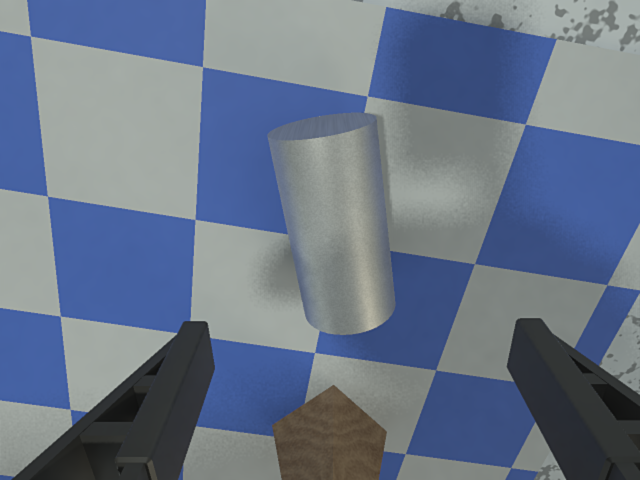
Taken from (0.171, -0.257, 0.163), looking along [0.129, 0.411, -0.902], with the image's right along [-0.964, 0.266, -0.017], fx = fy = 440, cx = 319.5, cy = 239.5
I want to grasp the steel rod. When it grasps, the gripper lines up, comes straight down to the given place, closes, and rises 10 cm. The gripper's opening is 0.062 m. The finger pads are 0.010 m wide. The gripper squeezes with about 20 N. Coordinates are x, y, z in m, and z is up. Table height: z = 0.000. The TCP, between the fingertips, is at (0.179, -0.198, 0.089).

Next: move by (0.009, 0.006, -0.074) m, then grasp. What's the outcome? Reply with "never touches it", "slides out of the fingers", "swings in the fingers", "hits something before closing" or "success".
success
